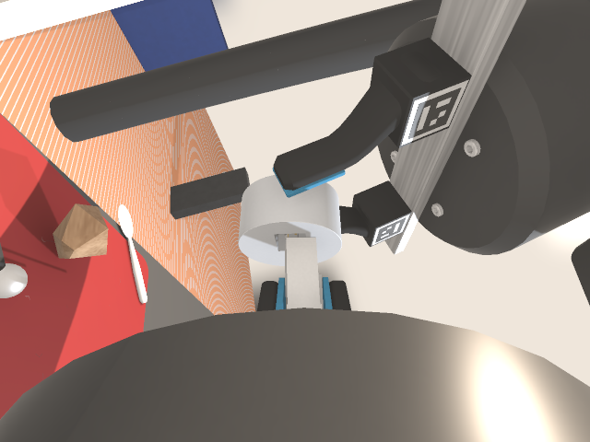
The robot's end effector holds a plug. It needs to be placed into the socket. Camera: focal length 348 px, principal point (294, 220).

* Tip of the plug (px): (299, 244)
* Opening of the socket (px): (291, 242)
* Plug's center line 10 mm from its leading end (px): (300, 276)
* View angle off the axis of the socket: 64°
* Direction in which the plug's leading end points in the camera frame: [-0.03, -0.89, 0.45]

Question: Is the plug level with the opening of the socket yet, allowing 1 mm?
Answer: Yes
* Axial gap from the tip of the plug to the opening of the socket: 0.5 mm
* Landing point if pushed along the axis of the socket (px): (299, 242)

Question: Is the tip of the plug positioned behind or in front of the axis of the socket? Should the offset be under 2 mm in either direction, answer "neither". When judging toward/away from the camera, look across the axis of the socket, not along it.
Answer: neither

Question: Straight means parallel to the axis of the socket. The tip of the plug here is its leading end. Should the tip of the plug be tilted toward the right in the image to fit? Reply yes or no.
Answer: yes

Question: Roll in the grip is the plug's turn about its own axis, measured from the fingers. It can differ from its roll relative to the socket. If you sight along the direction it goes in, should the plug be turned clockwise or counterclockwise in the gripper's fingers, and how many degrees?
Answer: Counterclockwise, 5 degrees

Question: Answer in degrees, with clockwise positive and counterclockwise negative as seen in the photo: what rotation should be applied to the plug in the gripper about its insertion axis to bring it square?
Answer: -5°

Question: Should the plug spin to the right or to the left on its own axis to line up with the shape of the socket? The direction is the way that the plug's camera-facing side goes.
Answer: Left

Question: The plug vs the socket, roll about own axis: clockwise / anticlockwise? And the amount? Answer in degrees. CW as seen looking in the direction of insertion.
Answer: 7° clockwise

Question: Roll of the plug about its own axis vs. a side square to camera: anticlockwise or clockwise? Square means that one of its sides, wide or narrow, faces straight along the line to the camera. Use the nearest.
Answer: Clockwise

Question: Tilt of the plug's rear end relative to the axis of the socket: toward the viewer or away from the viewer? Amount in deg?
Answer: 3° away

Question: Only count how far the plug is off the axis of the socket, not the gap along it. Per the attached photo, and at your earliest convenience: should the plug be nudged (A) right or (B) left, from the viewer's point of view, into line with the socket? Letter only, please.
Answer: B

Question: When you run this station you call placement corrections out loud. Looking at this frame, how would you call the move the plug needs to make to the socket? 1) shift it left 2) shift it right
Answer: 1
